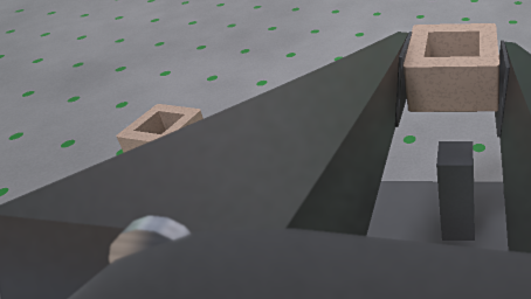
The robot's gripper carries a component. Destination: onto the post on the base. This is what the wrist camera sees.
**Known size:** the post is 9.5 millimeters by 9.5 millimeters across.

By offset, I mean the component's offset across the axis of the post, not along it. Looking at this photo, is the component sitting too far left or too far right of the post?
It's sitting too far right.

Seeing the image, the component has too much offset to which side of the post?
The right

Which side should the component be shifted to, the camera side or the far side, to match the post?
The far side, 1.0 mm.

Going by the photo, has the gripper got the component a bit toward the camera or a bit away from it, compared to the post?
A bit toward the camera, 1.0 mm.

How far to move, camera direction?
1.0 mm away from the camera.
